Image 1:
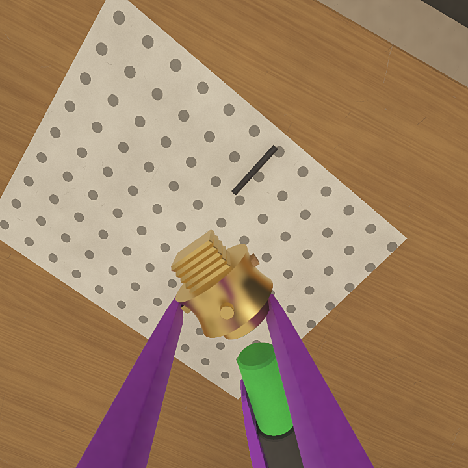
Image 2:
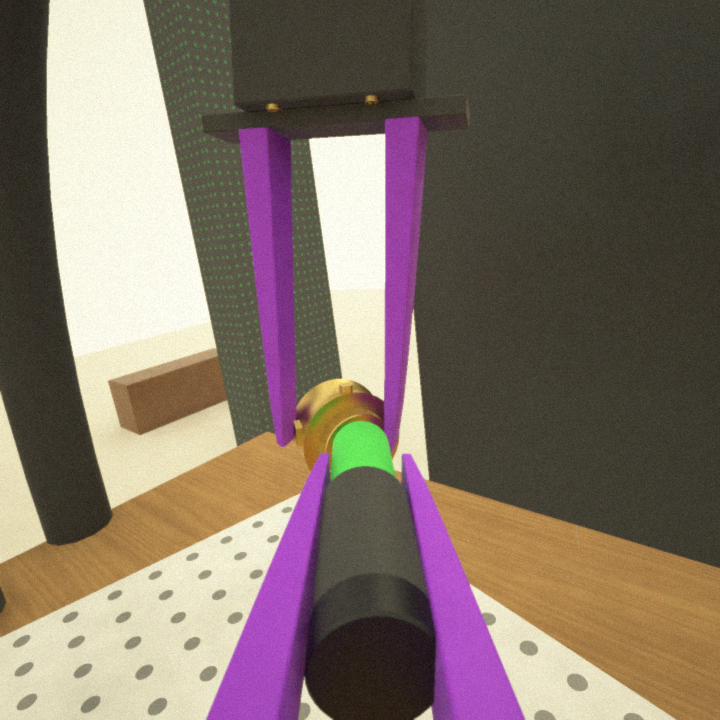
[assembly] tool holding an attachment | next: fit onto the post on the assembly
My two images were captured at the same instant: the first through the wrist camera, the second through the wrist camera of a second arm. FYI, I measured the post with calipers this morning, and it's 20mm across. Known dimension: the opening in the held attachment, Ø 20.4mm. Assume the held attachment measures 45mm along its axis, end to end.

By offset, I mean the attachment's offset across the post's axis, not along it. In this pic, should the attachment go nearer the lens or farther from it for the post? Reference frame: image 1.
Nearer

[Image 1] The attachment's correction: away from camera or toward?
Toward the camera.

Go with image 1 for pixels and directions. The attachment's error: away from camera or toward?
Away from the camera.

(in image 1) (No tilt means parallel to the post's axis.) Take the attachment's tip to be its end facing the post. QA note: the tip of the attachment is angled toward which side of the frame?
Right

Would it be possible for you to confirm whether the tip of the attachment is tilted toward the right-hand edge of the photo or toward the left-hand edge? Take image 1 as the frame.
It is tilted toward the right-hand edge.
